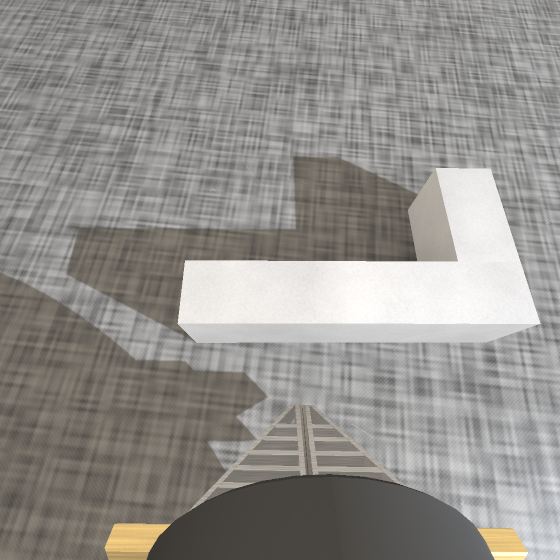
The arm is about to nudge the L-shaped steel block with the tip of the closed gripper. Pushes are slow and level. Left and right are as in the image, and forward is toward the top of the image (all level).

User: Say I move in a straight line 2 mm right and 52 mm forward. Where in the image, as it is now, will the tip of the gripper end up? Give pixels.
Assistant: [303, 289]

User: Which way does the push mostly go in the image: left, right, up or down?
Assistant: up

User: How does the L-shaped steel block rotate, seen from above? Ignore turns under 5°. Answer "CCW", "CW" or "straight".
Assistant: CW

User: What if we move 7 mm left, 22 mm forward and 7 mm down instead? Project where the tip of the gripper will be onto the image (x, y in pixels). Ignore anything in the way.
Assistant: [282, 358]
